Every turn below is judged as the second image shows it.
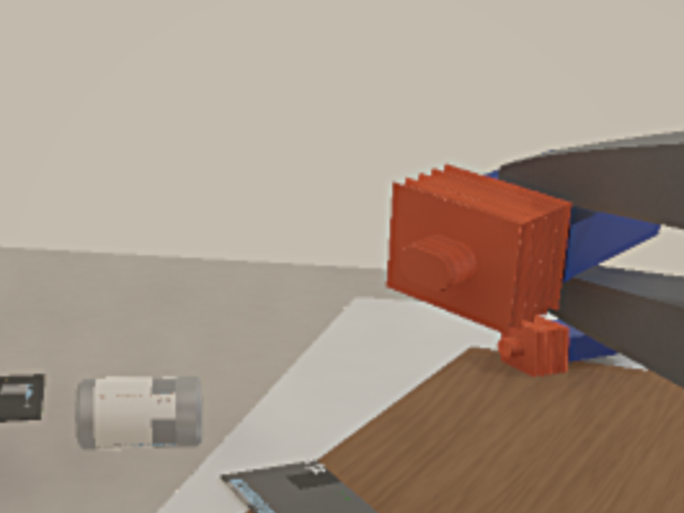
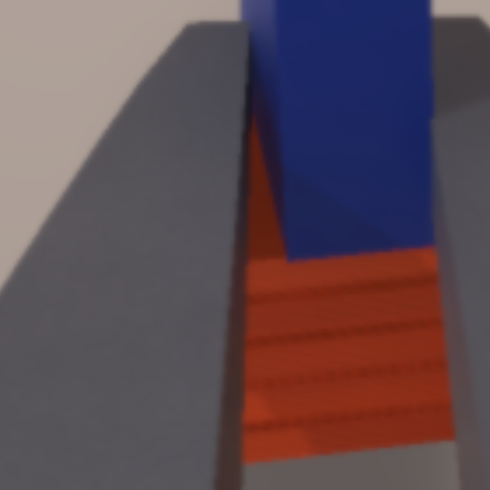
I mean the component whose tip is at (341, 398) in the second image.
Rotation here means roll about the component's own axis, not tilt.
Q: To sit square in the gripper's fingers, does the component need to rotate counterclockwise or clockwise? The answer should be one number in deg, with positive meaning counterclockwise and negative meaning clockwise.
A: -9

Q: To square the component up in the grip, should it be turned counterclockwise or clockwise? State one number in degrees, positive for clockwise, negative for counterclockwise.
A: 9
